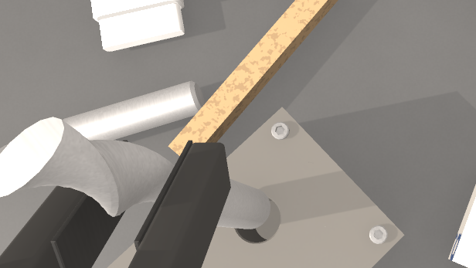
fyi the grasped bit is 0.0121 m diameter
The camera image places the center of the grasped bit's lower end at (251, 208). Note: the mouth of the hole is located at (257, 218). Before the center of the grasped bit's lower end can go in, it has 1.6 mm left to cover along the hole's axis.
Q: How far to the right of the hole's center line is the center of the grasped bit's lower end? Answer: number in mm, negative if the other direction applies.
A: -2

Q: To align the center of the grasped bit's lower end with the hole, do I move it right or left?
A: right

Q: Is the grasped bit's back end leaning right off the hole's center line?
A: no

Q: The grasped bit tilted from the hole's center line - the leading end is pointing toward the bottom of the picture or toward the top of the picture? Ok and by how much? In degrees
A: down, 1 deg

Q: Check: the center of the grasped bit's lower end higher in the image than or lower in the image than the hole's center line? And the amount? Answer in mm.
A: higher, 3 mm

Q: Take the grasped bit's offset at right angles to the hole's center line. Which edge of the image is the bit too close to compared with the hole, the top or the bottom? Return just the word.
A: top
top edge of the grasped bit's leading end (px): (252, 192)
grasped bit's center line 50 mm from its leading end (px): (192, 195)
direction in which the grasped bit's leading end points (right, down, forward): [0.04, 0.23, 0.97]
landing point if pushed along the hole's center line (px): (252, 208)
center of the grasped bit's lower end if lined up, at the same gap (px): (256, 218)
